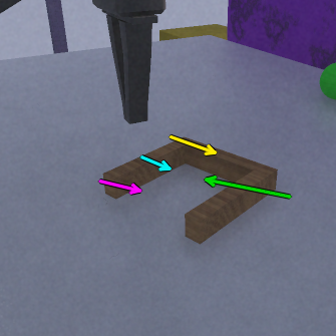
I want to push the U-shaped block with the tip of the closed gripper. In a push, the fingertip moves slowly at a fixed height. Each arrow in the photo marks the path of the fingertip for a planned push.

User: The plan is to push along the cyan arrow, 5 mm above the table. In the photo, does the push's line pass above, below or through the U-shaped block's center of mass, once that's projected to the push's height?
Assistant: Through it

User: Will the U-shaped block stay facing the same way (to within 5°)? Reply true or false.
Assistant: true
